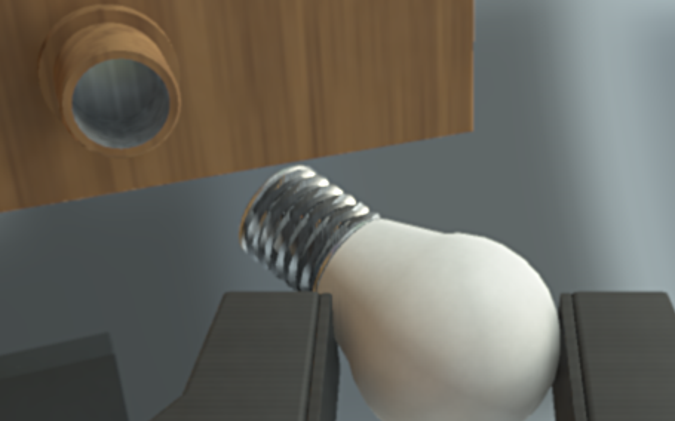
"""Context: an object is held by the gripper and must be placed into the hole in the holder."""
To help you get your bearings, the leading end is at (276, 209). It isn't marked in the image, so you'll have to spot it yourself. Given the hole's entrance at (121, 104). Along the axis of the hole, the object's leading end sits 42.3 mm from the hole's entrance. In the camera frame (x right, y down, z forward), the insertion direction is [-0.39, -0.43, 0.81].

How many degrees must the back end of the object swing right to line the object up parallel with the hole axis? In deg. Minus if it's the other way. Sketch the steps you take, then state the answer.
Leading end at (276, 209)
30 mm back along its center line: (489, 367)
If it were straight, that would be at (365, 356)
The difference has a component of 121.3 px right
At about 10.87 px/mm, that's 121.3 / 10.87 = 11.2 mm
Its back end leans asin(11.2 / 30) = 22° that way, so its leading end points left
=> -22
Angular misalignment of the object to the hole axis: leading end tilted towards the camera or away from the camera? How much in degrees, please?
towards, 26°
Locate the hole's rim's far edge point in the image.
(142, 144)
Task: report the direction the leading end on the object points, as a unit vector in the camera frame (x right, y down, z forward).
[-0.76, -0.52, 0.38]
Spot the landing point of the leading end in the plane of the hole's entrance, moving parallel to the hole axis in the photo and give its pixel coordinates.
(203, 88)
